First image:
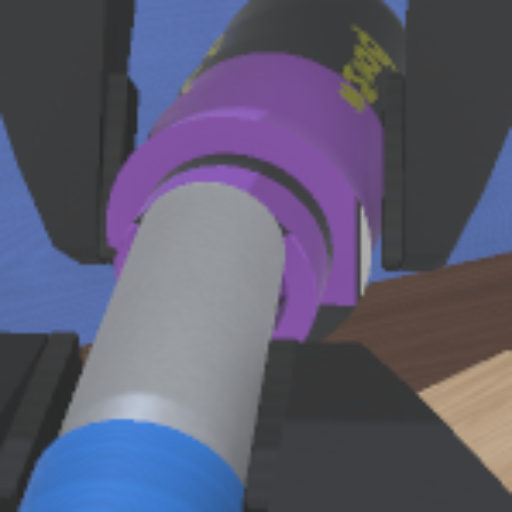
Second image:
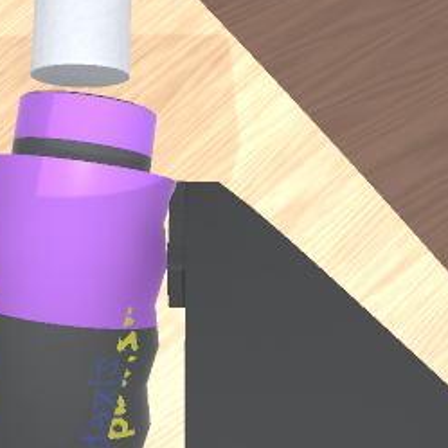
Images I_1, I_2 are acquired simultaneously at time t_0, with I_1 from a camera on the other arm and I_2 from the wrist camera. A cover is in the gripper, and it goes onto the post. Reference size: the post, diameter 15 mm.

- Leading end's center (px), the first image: [214, 288]
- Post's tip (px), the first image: [210, 250]
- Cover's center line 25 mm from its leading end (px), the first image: [263, 186]
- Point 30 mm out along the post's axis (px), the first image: [243, 134]
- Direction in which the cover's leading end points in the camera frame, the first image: [-0.09, 0.43, -0.90]
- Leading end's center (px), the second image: [88, 107]
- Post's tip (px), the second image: [80, 76]
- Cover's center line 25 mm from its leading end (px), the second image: [68, 265]
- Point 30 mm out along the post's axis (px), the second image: [77, 279]
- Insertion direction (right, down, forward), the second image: [-0.01, -0.98, 0.18]
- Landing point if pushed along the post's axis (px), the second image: [88, 85]
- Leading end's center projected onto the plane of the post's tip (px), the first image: [209, 305]
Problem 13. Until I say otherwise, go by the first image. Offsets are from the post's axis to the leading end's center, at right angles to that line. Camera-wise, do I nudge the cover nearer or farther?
nearer
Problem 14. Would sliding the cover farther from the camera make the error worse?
Yes
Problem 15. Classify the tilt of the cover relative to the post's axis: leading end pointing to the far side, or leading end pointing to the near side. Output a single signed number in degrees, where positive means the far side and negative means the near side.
3
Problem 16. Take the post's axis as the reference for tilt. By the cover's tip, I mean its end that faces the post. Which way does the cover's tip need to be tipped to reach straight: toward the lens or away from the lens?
Toward the lens, by 3°.
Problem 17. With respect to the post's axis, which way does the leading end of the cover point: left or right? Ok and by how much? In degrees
Left, 6°
